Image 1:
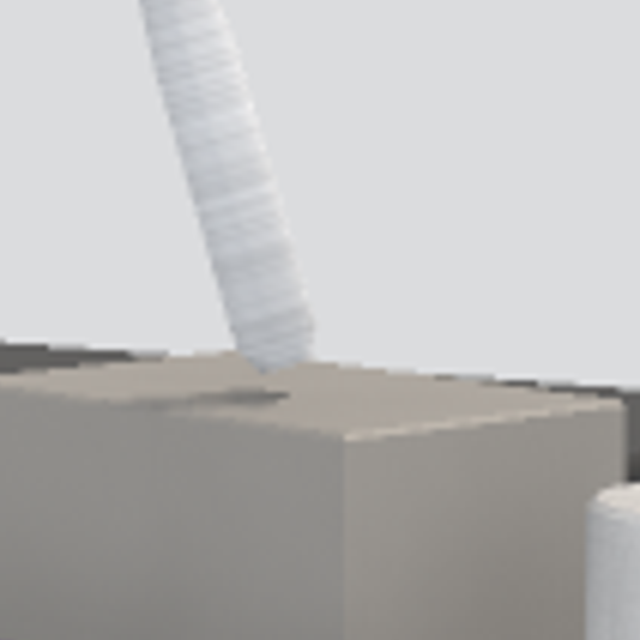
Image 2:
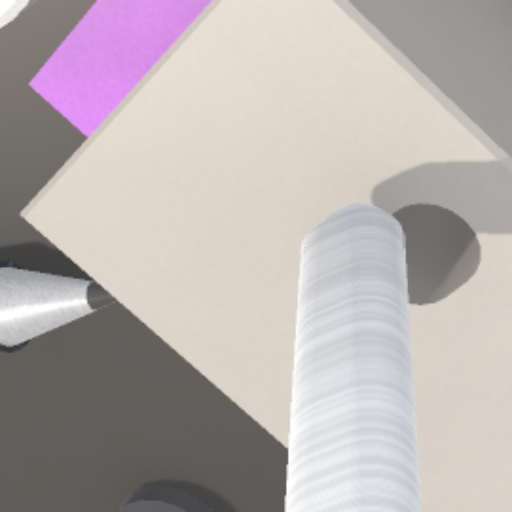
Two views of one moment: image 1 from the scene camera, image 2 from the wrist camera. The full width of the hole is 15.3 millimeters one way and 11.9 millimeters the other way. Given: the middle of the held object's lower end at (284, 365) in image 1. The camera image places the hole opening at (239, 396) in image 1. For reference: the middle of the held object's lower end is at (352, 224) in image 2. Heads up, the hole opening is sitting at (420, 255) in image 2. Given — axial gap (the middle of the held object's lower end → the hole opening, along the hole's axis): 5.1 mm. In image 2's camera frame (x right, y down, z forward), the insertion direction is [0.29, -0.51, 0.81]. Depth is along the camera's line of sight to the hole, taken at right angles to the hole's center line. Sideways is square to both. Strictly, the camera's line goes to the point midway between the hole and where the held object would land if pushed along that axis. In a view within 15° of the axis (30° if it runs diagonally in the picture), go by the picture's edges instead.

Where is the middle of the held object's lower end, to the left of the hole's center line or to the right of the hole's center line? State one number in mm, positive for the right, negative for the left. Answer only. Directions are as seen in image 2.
-8.4
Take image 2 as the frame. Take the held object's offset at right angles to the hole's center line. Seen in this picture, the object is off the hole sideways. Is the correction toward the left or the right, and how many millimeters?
Toward the right, 8.4 mm
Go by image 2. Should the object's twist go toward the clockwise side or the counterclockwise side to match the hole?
counterclockwise
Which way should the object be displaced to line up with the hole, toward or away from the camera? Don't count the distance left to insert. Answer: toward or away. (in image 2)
away
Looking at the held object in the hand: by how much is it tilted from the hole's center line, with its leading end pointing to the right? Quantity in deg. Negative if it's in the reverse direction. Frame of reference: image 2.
-16
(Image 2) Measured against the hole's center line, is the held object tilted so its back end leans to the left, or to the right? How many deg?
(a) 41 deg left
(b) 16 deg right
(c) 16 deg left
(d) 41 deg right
b
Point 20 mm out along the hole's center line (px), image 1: (240, 252)
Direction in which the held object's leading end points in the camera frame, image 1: [0.28, 0.95, 0.12]
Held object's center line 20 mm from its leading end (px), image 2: (352, 338)
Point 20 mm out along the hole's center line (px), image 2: (372, 361)
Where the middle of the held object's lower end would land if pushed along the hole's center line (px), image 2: (365, 201)
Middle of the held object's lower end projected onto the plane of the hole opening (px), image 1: (284, 403)
